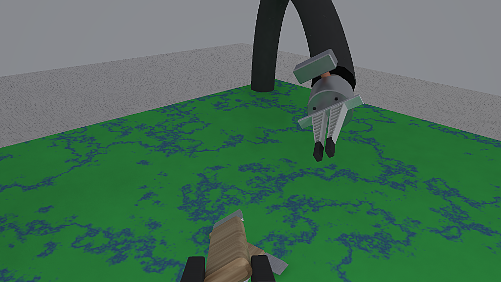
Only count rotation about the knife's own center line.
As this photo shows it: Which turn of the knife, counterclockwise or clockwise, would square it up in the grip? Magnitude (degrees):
clockwise, 30 degrees
